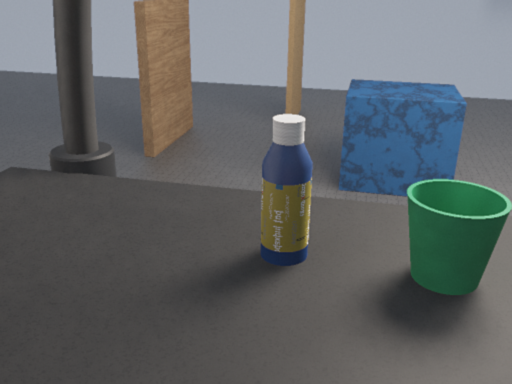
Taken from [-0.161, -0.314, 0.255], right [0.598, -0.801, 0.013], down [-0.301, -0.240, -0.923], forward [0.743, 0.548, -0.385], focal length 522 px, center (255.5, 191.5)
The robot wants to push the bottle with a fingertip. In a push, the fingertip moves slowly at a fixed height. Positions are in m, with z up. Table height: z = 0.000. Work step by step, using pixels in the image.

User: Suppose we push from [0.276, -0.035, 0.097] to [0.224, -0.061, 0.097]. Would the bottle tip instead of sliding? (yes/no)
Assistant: Center of mass: [285, 198]
Path: [290, 140] to [283, 158]
The push is 0.097 m up, and the edge of the base is 0.023 m past the center of mass.
Tipping takes table friction over about 0.2, and most tables have more.
Answer: yes
